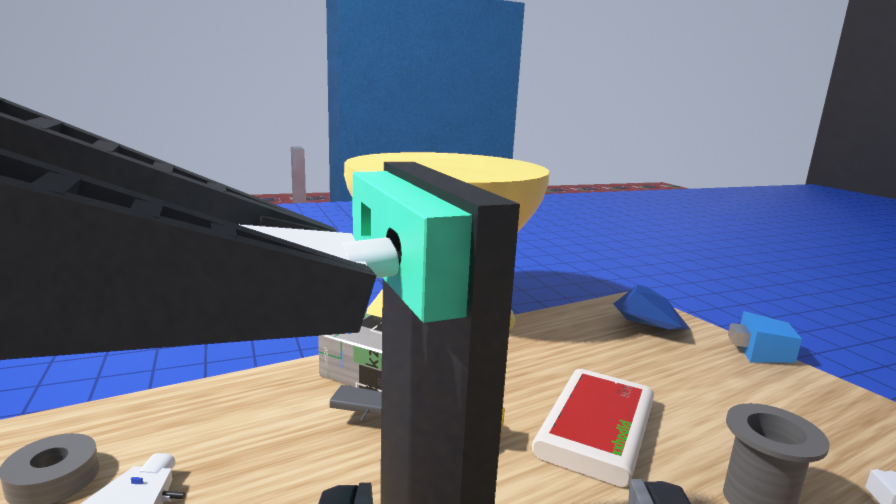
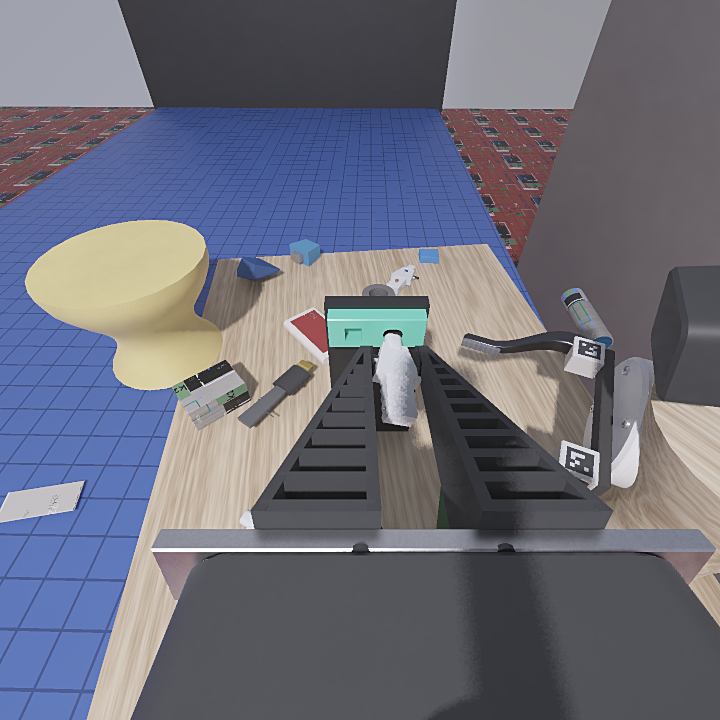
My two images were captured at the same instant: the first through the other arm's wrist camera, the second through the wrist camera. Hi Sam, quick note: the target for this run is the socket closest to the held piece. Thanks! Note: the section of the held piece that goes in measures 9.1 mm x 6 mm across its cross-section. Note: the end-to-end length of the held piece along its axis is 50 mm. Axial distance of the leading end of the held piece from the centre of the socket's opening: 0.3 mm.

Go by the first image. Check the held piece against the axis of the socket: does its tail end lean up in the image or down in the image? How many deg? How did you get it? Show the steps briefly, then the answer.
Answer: Tip at (391, 256)
10 mm back along its center line: (343, 262)
If it were straight, that would be at (343, 260)
The difference has a component of 2.2 px down in the image
At about 5.1 px/mm, that's 2.2 / 5.1 = 0.4 mm
Its tail end leans asin(0.4 / 10) = 2° that way, so its tip points up in the image
Answer: down, 2°

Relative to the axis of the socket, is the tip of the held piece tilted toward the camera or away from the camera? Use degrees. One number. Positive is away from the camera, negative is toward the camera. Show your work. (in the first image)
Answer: Tip at (391, 256)
10 mm back along its center line: (343, 262)
If it were straight, that would be at (343, 260)
The difference has a component of 0.1 px away from the camera
At about 1.11 px/mm, that's 0.1 / 1.11 = 0.1 mm
Its tail end leans asin(0.1 / 10) = 1° that way, so its tip points toward the camera
Answer: -1

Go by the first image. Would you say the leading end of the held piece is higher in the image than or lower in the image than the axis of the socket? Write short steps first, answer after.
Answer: Tip at (391, 256), socket at (393, 247)
Gap along the axis ≈ 0.3 mm
Pushed straight in, it lands at (393, 256)
Its miss has a component of 8.7 px down in the image
Scale that way ≈ 4.93 px/mm
Offset = 8.7 / 4.93 = 1.8 mm
Answer: lower

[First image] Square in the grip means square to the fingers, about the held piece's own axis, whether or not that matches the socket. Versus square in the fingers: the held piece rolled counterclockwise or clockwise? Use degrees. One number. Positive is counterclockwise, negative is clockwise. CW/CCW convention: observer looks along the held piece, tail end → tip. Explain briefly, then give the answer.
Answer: Across its tip, its midline runs from (390, 267) to (392, 244)
Square in the fingers, that would run from (392, 269) to (391, 242)
So it's rolled about 18° clockwise
Answer: -18

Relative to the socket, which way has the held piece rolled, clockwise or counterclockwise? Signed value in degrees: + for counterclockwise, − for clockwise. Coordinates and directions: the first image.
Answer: -18
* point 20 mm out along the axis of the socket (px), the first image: (291, 255)
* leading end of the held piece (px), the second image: (392, 337)
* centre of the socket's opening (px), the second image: (392, 334)
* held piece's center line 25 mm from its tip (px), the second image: (396, 374)
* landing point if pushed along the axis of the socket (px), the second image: (392, 337)
